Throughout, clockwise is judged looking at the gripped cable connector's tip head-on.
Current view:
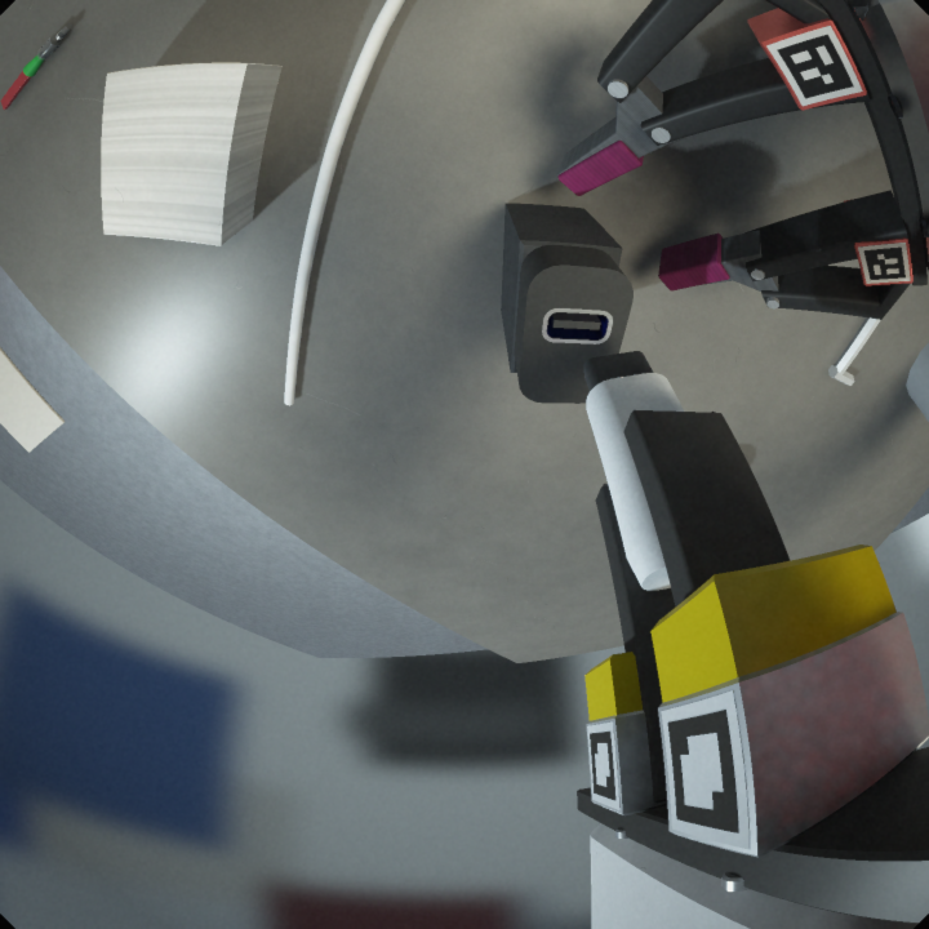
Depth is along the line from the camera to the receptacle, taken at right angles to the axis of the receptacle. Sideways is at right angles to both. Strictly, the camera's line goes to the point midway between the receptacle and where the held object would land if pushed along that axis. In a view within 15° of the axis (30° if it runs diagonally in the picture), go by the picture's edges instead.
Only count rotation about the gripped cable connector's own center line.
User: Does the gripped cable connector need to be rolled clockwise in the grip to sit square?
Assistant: no

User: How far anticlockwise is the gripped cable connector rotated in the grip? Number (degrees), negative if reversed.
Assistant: -14
